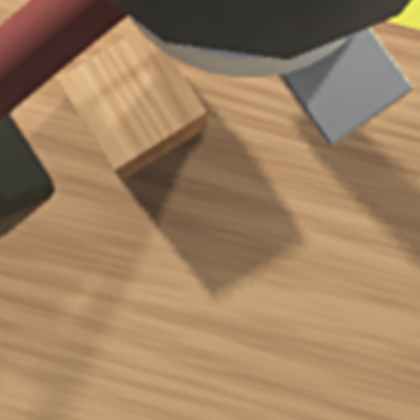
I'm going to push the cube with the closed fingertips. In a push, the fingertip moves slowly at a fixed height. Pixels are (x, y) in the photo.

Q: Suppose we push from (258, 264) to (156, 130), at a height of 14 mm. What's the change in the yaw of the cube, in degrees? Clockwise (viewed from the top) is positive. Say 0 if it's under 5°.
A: 0
